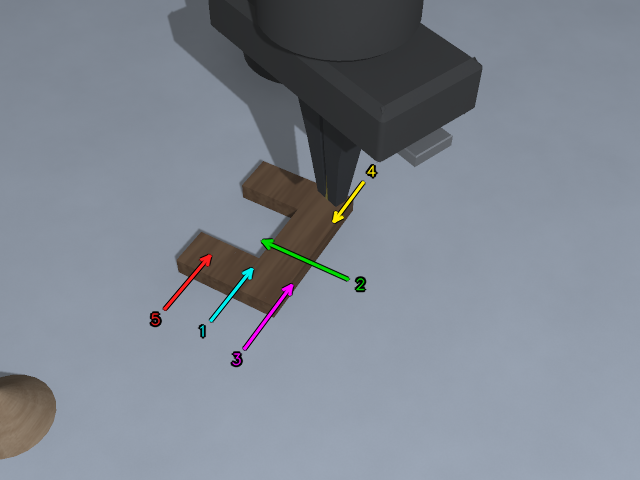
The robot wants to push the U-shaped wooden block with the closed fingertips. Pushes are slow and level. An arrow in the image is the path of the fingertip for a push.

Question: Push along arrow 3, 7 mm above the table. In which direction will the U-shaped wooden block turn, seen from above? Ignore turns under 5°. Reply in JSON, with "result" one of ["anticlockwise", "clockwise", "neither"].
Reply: {"result": "anticlockwise"}
